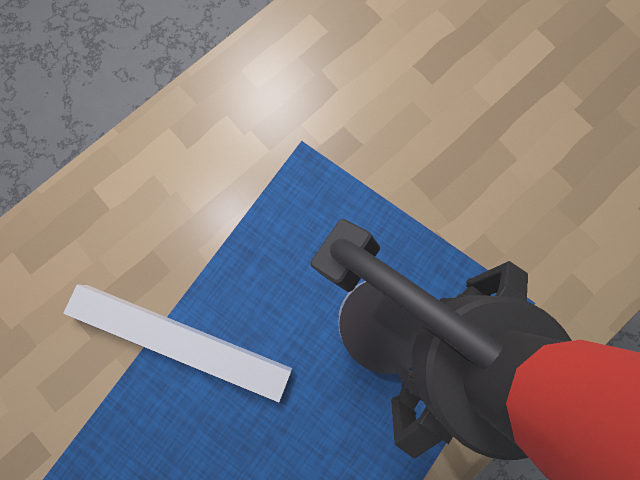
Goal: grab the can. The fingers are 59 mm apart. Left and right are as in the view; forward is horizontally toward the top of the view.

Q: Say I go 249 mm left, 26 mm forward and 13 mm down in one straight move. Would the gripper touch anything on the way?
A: No
